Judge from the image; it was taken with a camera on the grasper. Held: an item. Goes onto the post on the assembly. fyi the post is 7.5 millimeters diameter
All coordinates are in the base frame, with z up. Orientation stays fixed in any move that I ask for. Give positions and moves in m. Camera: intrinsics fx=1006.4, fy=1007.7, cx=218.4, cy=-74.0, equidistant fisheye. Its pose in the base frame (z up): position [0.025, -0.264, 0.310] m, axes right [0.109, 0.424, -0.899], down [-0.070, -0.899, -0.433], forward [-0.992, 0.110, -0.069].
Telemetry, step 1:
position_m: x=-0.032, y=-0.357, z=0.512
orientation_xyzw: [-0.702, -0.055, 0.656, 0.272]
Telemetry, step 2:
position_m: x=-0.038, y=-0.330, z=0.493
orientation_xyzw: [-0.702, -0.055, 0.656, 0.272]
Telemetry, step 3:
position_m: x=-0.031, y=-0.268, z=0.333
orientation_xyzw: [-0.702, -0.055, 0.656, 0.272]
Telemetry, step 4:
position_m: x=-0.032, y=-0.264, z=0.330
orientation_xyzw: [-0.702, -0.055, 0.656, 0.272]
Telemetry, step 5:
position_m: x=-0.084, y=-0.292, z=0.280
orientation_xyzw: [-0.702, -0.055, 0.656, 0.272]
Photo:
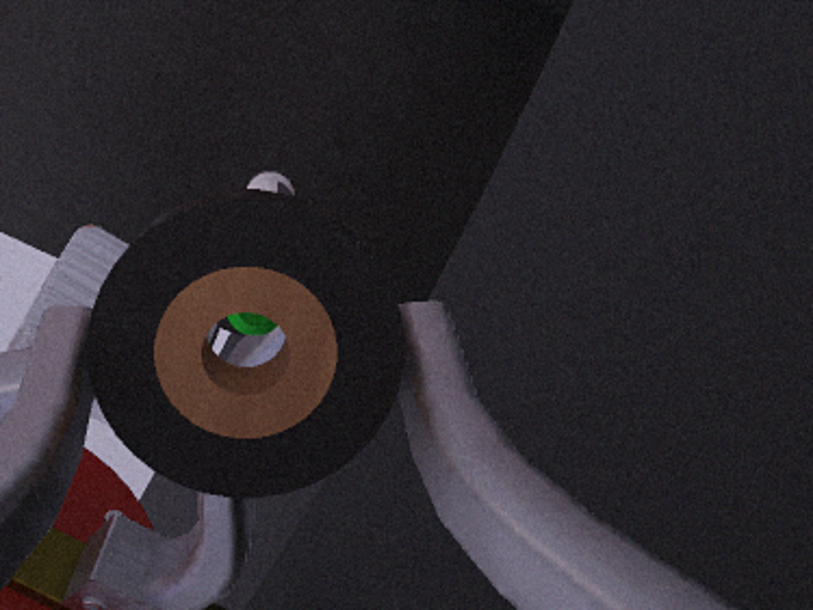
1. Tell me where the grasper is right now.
x=-0.084, y=-0.292, z=0.280
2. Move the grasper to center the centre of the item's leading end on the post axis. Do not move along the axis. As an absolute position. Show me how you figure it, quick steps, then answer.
Now at x=-0.084, y=-0.292, z=0.280
Move by x=0.000, y=0.000, z=-0.001
x: -0.084 + 0.000 = -0.084
y: -0.292 + 0.000 = -0.292
z: 0.280 - 0.001 = 0.279
Final answer: x=-0.084, y=-0.292, z=0.279
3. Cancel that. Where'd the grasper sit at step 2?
x=-0.038, y=-0.330, z=0.493
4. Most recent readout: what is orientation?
[-0.702, -0.055, 0.656, 0.272]
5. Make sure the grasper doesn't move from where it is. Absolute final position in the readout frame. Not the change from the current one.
x=-0.084, y=-0.292, z=0.280
